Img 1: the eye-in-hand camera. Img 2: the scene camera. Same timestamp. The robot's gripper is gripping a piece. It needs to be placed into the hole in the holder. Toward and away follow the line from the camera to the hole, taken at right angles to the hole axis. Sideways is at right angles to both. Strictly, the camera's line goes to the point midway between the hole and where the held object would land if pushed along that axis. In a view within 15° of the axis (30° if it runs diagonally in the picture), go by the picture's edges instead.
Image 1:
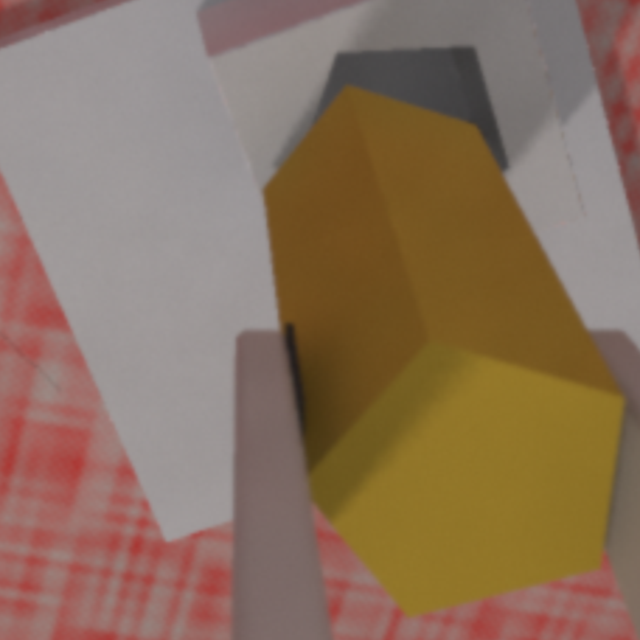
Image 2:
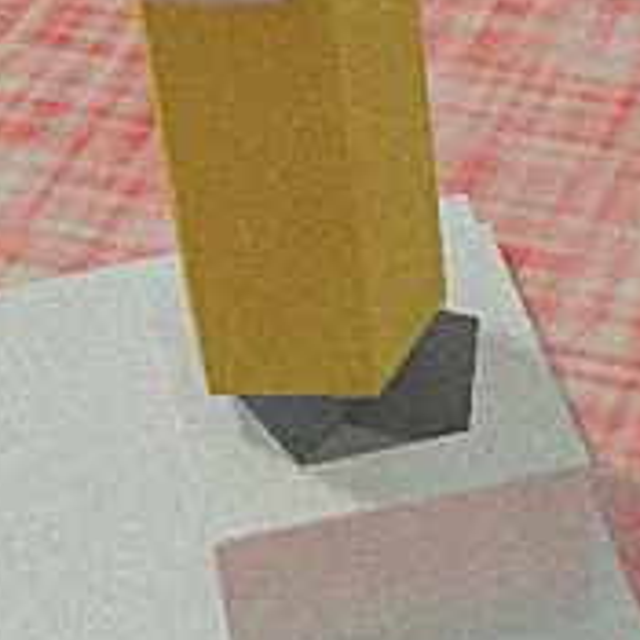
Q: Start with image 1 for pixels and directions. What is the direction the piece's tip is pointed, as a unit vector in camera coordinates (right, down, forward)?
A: [0.00, -0.40, 0.92]
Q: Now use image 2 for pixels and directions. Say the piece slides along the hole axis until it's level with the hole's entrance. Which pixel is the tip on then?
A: [313, 348]
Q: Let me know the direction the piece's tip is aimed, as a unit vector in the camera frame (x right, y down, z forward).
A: [0.08, 0.75, 0.66]
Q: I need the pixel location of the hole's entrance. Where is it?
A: [358, 373]
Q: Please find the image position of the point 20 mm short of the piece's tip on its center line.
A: [292, 196]
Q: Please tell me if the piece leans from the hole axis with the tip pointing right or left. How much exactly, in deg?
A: 0°
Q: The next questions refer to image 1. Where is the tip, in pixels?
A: [377, 188]
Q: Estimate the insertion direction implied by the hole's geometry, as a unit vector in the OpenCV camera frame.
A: [-0.06, -0.38, 0.92]
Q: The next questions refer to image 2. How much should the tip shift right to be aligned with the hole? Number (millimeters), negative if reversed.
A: 5.5
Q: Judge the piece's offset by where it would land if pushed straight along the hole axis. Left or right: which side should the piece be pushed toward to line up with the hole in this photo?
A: right
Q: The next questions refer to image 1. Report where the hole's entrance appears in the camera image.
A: [403, 139]
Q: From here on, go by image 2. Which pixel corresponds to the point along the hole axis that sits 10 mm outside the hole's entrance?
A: [352, 314]
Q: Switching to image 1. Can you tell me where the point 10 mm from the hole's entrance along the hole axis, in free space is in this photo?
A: [416, 161]
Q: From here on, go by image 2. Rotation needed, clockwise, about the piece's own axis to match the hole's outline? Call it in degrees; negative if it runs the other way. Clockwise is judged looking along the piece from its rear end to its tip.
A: -20
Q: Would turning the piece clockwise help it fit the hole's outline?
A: No.
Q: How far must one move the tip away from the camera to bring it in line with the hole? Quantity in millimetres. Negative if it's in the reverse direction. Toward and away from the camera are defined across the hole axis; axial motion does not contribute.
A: -5.9
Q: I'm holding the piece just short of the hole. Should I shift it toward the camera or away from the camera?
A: I should shift it toward the camera.
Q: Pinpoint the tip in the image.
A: [310, 323]
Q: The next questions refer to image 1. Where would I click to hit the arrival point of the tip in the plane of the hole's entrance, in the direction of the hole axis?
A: [372, 178]
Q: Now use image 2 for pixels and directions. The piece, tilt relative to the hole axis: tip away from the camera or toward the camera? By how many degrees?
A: 4° toward
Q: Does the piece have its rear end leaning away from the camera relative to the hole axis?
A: yes
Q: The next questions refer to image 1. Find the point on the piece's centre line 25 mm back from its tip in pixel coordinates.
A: [398, 255]
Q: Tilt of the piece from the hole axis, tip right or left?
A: right
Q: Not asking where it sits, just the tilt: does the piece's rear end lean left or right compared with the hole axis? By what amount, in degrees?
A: 4° left
